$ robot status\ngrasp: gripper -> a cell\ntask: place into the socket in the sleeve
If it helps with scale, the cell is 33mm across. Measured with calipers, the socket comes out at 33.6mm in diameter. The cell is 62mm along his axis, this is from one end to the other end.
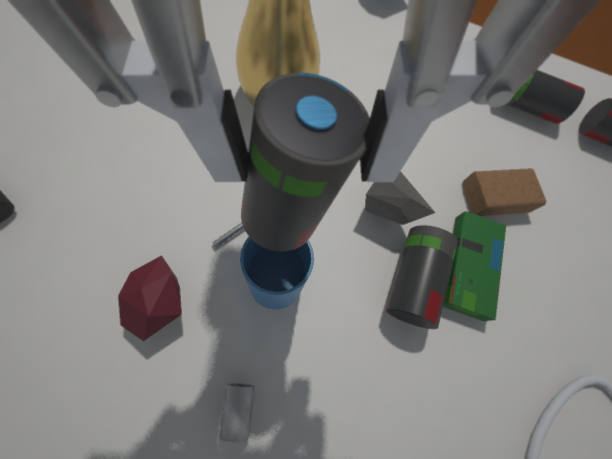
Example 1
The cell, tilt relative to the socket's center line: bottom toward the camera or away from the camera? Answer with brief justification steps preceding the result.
Bottom at (279, 216)
50 mm back along its center line: (306, 141)
If it were straight, that would be at (282, 152)
The difference has a component of 14.3 px away from the camera
At about 2.87 px/mm, that's 14.3 / 2.87 = 5.0 mm
Its back end leans asin(5.0 / 50) = 6° that way, so its bottom points toward the camera
So: toward
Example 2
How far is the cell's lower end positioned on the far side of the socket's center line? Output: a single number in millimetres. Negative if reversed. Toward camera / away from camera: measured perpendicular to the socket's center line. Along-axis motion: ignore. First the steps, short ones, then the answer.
Bottom at (279, 216), socket at (277, 257)
Gap along the axis ≈ 25.4 mm
Pushed straight in, it lands at (278, 234)
Its miss has a component of 22.7 px away from the camera
Scale that way ≈ 1.91 px/mm
Offset = 22.7 / 1.91 = 11.9 mm
So: 11.9
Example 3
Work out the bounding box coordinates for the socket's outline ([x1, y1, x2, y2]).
[243, 225, 310, 291]
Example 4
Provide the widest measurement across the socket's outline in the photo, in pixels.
68 px
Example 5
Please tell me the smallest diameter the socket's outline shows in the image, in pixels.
65 px
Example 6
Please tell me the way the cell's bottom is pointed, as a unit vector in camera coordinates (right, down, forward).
[-0.23, 0.43, 0.87]
